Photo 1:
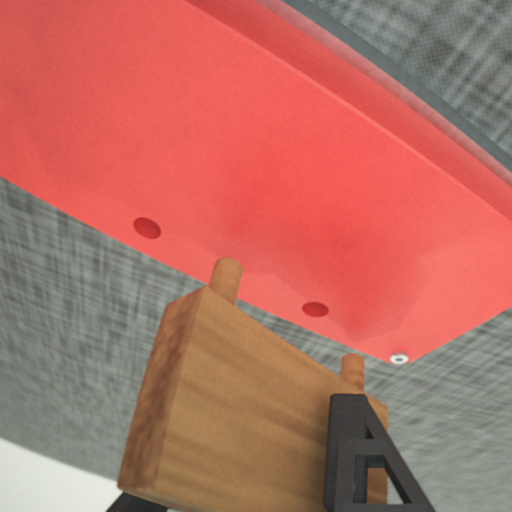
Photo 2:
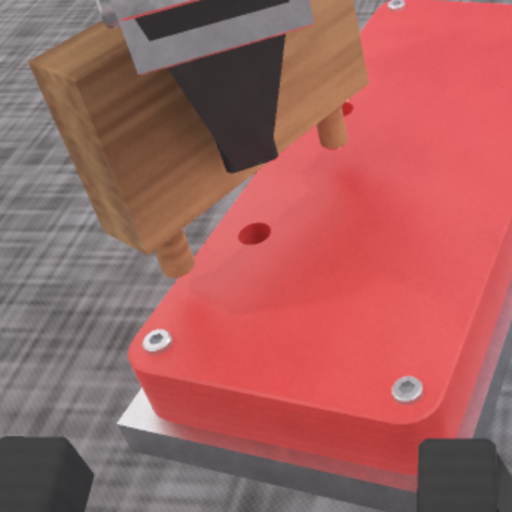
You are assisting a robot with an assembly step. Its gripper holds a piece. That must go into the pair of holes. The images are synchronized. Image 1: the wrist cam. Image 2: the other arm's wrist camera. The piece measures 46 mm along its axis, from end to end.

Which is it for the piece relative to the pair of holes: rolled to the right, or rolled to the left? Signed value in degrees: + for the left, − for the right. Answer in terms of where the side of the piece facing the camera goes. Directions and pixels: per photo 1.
-18
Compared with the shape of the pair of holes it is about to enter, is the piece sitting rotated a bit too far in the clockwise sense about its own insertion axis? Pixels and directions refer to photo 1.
Yes
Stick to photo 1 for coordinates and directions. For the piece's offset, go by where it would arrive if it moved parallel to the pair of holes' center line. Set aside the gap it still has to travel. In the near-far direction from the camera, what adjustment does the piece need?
Move it nearer the camera.
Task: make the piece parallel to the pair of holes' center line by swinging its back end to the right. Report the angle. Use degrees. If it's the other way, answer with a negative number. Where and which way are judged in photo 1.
0
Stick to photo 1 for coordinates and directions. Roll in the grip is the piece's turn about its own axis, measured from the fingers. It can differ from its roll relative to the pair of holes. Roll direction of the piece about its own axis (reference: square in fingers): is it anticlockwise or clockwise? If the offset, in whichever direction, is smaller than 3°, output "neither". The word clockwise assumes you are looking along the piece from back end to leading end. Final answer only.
Anticlockwise
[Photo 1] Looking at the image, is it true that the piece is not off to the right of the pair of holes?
No
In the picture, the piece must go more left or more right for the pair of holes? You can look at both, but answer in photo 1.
More left
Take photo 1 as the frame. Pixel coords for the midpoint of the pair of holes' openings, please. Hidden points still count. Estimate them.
(234, 271)
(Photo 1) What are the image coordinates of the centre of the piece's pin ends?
(298, 317)
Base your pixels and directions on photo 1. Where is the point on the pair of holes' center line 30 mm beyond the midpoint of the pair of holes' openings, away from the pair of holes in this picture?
(203, 401)
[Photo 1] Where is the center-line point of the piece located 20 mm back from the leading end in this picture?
(287, 401)
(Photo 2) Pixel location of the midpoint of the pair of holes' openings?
(300, 166)
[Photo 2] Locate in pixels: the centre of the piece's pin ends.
(262, 201)
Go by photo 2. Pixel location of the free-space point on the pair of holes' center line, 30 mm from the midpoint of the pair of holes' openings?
(268, 42)
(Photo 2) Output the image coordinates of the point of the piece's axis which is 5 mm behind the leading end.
(256, 181)
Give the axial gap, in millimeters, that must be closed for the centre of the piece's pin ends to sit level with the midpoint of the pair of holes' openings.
5 mm
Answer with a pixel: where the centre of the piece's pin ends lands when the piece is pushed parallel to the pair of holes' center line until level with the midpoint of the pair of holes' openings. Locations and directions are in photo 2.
(268, 219)
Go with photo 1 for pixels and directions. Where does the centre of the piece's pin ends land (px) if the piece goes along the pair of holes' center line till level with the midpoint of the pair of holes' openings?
(300, 301)
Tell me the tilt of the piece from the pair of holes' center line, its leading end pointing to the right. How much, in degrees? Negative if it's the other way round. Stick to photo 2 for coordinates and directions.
0
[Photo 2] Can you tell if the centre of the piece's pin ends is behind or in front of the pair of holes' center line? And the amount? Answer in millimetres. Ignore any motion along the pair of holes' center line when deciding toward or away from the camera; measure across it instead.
In front, 14 mm
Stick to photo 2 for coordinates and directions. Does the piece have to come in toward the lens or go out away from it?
out
